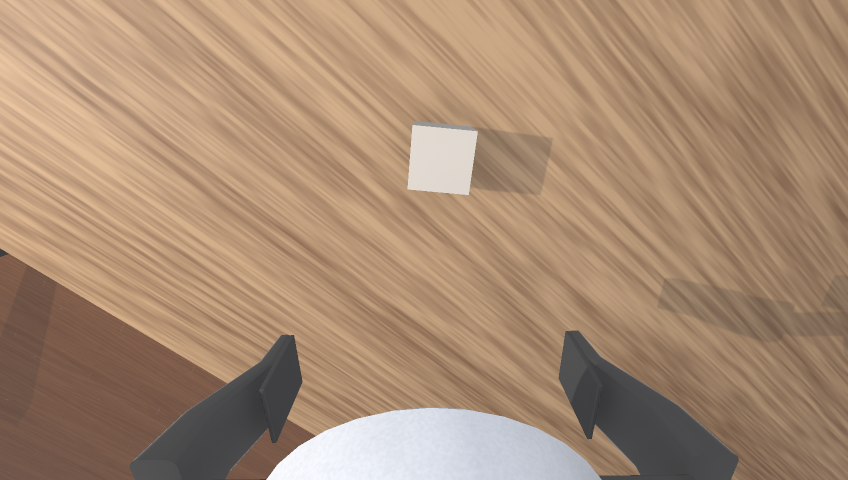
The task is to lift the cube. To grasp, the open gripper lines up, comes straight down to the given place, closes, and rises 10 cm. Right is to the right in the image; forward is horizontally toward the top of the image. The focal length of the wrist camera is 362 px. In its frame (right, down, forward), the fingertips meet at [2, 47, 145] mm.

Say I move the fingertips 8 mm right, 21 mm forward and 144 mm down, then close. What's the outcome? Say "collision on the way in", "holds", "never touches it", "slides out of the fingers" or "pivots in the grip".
never touches it

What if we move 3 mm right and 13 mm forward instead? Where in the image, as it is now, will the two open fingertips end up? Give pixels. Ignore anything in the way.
[303, 332] and [574, 328]

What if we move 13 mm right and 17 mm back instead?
[334, 392] and [586, 388]

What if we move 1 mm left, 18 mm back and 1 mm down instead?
[301, 391] and [551, 388]

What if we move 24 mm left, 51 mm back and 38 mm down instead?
[290, 386] and [480, 384]

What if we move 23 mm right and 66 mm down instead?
[375, 281] and [560, 278]

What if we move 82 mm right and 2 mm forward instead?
[503, 355] and [769, 351]

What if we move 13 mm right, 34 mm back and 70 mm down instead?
[363, 326] and [534, 324]

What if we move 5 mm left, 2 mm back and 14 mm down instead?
[299, 340] and [538, 337]
